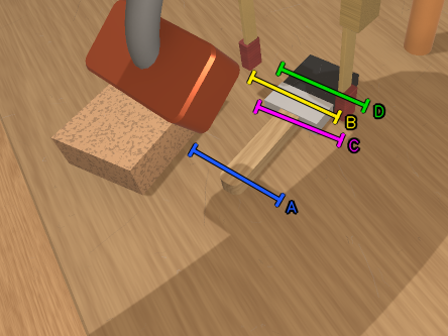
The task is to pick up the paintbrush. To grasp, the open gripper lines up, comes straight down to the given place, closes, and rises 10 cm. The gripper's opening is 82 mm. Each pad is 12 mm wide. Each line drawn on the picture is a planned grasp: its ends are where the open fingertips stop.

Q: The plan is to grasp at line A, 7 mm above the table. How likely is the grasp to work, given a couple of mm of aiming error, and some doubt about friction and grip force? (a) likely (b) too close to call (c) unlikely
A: a
